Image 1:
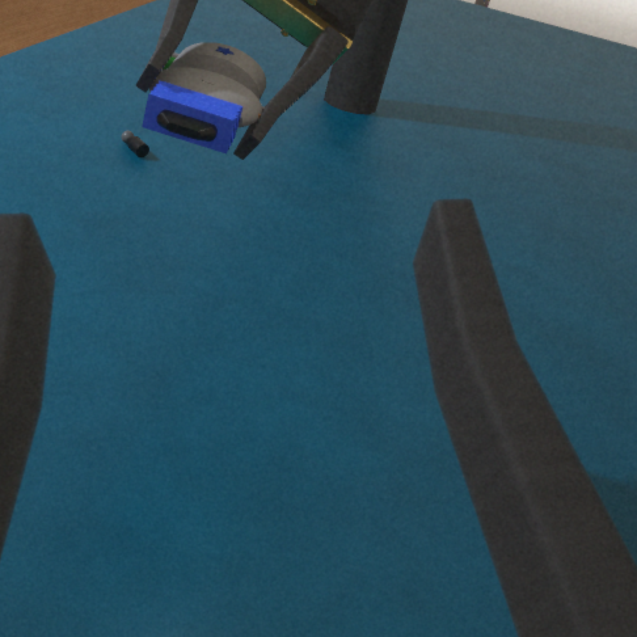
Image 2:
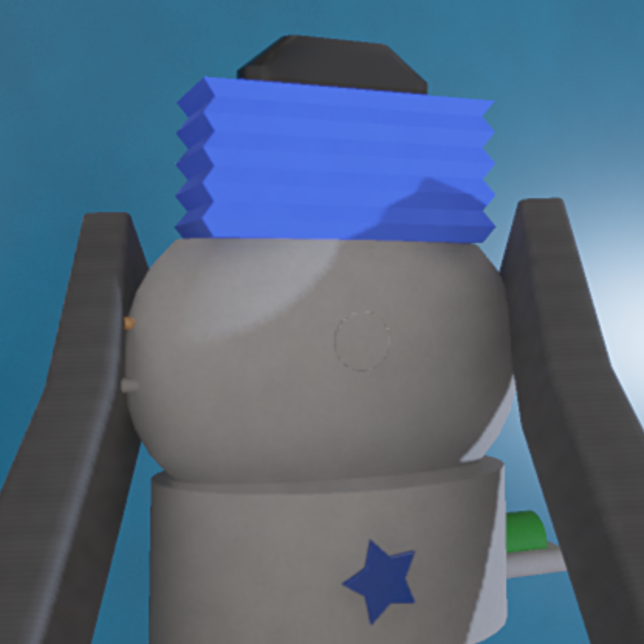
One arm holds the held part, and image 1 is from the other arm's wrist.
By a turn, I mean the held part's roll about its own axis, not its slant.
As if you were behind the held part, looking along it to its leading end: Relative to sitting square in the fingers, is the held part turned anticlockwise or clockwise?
Clockwise
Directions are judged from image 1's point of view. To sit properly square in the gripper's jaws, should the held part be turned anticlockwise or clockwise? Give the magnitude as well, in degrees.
Clockwise, 20°
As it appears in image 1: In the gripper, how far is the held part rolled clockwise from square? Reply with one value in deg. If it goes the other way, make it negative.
-20
